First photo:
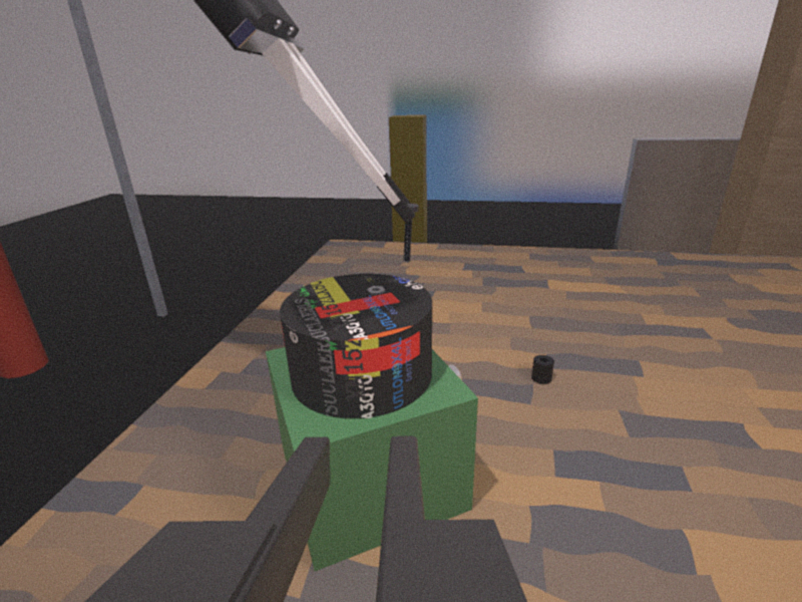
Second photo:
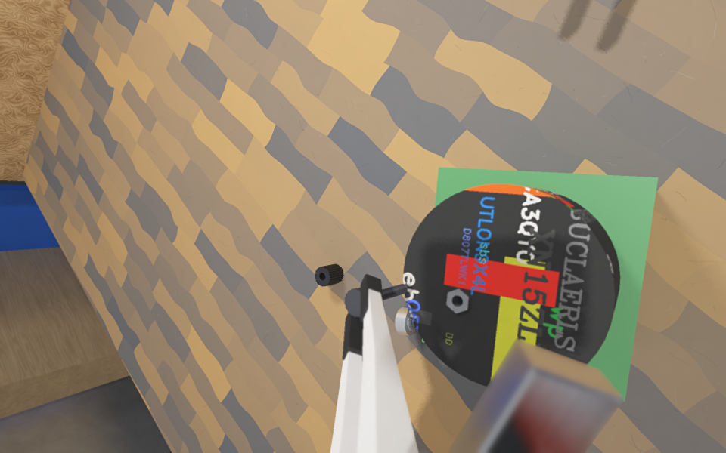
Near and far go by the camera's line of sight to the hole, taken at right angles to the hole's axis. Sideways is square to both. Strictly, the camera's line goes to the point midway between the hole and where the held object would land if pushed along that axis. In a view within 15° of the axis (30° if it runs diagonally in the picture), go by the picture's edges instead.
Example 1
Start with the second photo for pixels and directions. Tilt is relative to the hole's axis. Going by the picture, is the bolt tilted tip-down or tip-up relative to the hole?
tip-down

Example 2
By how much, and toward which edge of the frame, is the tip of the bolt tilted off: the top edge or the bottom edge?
2° toward the bottom edge

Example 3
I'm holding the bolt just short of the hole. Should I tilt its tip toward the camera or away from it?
Away from the camera.

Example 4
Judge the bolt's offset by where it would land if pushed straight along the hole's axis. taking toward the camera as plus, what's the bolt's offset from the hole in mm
-14.8 mm

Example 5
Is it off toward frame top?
Yes

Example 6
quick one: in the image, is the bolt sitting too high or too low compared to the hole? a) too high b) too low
a

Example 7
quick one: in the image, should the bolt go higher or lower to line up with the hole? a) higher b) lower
b
